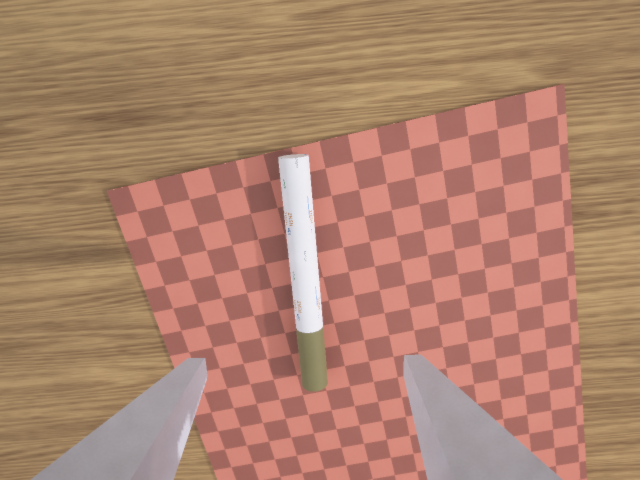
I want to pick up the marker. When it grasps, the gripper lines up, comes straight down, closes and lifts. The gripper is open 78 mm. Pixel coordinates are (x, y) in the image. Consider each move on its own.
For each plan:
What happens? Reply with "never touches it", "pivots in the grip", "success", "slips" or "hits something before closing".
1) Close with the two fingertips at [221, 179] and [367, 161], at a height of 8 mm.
success
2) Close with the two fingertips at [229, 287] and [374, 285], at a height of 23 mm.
never touches it
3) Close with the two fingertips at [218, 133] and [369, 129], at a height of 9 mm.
never touches it
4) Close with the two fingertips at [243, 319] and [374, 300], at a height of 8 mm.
success
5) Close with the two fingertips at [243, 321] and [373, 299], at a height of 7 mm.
success
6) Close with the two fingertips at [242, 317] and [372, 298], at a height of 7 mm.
success
